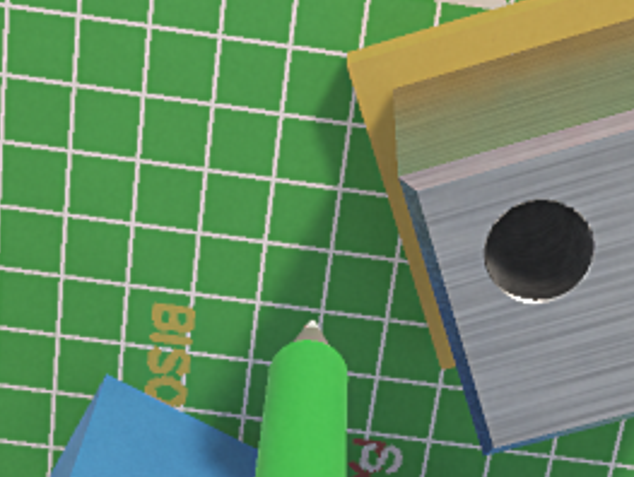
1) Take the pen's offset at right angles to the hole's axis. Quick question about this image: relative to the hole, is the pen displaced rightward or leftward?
It's displaced leftward.

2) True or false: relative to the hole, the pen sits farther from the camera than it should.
False

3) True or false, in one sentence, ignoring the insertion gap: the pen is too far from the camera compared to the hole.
False, it is not too far from the camera.
